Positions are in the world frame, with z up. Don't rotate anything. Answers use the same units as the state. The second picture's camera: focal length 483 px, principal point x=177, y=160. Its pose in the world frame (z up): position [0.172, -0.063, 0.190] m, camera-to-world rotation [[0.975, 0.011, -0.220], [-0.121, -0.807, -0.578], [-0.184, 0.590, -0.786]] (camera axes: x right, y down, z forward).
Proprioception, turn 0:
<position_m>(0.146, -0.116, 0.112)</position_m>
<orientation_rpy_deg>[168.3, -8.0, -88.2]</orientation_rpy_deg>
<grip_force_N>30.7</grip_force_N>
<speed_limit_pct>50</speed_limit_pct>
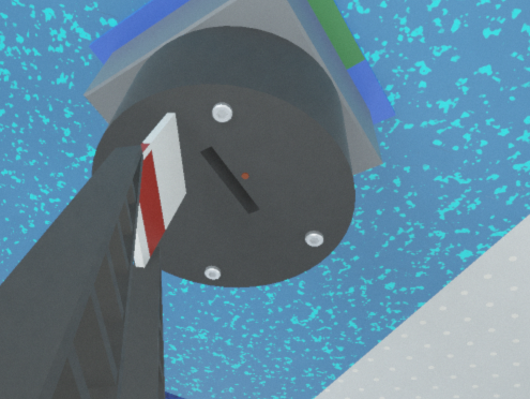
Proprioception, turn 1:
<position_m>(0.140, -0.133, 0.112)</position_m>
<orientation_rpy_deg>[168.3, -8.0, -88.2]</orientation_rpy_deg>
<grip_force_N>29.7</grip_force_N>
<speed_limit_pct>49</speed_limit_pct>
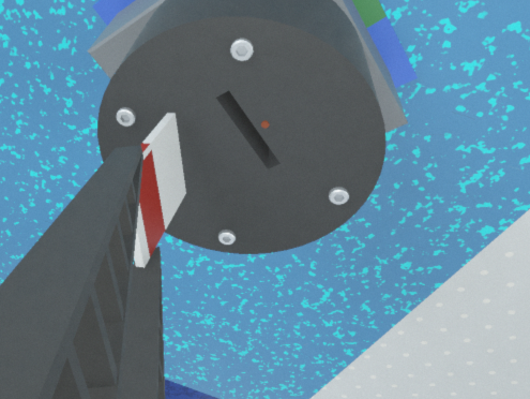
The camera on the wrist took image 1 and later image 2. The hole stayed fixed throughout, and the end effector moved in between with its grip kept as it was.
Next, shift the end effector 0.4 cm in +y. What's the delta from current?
(0.000, 0.004, 0.000)
